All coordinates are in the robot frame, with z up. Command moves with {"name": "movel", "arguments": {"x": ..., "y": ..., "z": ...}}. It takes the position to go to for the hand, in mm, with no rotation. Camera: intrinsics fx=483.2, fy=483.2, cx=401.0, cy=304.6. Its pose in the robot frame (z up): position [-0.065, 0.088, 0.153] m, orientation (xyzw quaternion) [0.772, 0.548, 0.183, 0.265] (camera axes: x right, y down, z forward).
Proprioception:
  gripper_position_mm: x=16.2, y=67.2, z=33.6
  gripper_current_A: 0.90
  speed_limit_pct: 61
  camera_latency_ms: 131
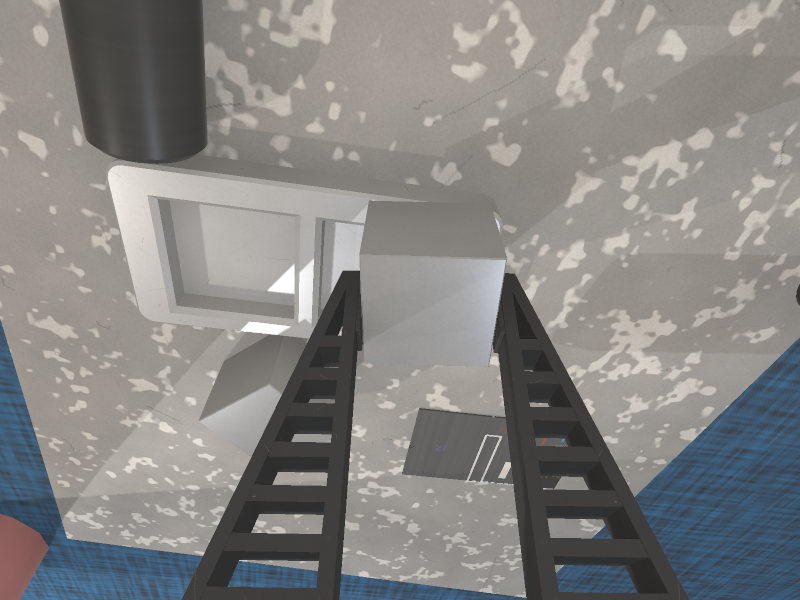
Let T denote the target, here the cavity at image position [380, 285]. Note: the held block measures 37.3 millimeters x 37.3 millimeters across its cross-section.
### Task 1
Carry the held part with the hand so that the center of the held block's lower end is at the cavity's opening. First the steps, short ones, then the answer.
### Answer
Now at x=16.2, y=67.2, z=33.6
Move by x=8.8, y=-19.8, z=-3.2
x: 16.2 + 8.8 = 25.0
y: 67.2 - 19.8 = 47.4
z: 33.6 - 3.2 = 30.4
=> {"name": "movel", "arguments": {"x": 25.0, "y": 47.4, "z": 30.4}}

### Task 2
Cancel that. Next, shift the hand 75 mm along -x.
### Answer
{"name": "movel", "arguments": {"x": -58.8, "y": 67.2, "z": 33.6}}
